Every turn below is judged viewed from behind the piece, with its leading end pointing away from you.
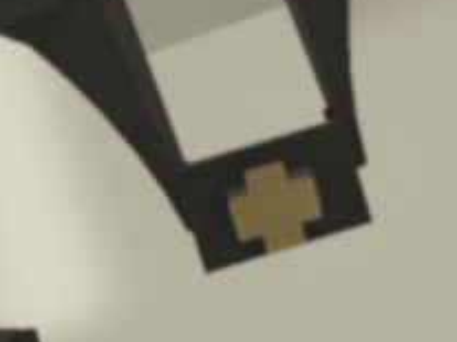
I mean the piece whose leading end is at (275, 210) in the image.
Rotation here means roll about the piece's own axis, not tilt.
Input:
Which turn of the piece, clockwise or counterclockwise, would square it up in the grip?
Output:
clockwise
